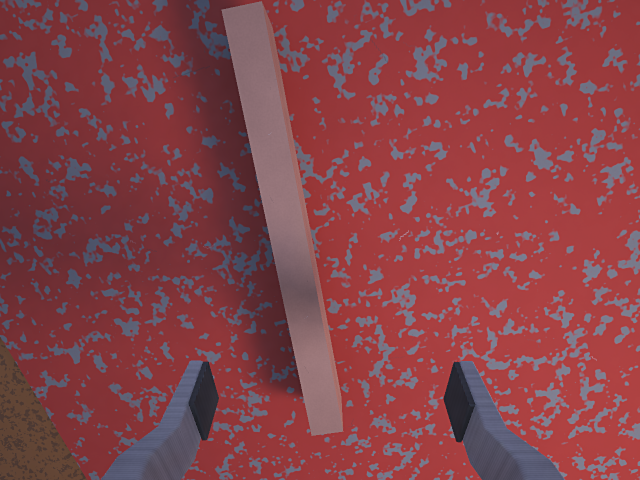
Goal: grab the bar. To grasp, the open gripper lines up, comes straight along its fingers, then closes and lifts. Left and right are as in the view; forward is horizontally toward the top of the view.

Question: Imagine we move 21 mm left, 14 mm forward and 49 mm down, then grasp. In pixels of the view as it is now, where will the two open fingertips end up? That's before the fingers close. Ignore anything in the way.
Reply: [203, 299] and [379, 298]

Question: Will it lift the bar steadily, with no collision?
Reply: Yes.

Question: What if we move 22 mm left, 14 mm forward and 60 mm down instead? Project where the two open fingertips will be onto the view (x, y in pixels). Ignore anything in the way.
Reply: [207, 292] and [373, 291]

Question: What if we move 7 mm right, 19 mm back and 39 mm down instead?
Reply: [253, 367] and [433, 368]

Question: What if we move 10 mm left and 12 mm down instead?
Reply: [200, 362] and [414, 363]
